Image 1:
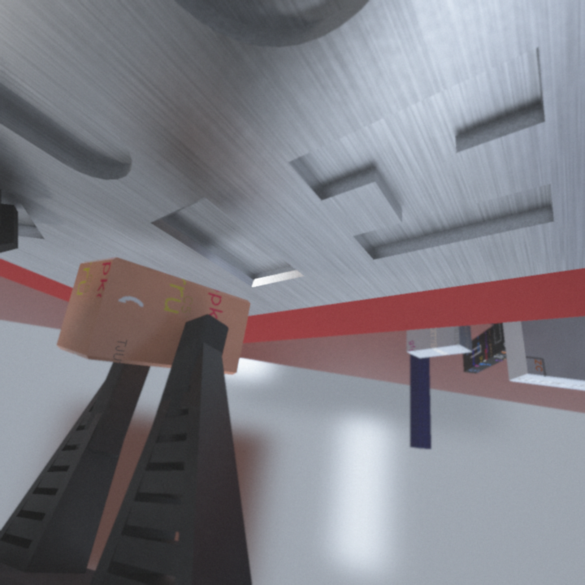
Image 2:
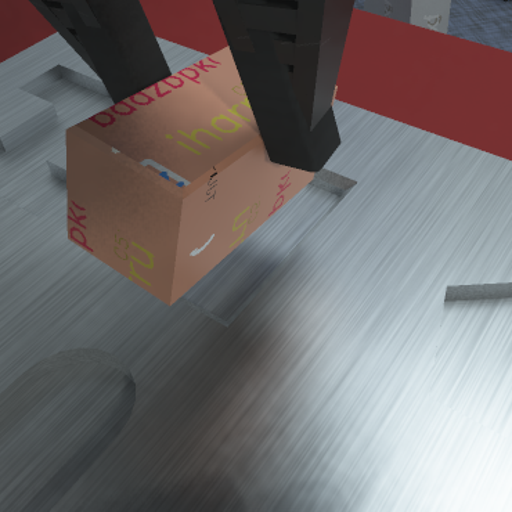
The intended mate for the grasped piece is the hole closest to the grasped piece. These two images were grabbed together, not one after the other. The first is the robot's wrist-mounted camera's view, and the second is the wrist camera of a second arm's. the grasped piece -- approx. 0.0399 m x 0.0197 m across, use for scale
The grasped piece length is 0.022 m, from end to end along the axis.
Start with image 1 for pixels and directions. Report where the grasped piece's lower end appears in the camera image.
(173, 282)
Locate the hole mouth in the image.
(233, 251)
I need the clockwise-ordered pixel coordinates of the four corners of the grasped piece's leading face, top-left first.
(85, 261), (116, 256), (247, 300), (210, 298)
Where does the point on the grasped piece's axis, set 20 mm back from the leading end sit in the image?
(155, 356)
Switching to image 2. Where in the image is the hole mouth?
(249, 223)
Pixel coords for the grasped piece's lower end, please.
(202, 209)
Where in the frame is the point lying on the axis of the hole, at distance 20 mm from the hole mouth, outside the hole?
(240, 145)
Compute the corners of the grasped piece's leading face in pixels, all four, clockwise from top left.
(75, 242), (227, 138), (306, 182), (168, 303)
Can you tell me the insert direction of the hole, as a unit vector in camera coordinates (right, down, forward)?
[0.02, 0.75, 0.66]
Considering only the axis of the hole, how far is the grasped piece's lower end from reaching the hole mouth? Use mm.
17.5 mm
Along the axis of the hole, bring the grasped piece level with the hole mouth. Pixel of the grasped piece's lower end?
(214, 278)
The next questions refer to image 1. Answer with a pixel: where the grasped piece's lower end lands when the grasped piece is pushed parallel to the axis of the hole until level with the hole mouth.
(189, 228)
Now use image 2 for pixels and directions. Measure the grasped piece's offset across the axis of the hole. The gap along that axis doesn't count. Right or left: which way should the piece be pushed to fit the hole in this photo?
It should be pushed to the right.
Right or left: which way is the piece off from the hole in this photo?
It's off to the left.
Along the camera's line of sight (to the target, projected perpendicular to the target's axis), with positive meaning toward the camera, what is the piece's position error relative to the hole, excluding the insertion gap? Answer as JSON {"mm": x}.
{"mm": 12.8}
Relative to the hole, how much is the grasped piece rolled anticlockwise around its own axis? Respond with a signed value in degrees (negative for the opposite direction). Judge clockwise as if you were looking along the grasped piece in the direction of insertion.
1.7
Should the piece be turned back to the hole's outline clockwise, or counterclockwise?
clockwise
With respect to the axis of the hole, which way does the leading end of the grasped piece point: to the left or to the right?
Left
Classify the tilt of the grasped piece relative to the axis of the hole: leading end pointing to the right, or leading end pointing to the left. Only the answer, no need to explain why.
Left
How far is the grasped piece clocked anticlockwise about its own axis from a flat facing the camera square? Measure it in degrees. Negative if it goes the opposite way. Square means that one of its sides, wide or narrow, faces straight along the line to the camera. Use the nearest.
-32.9
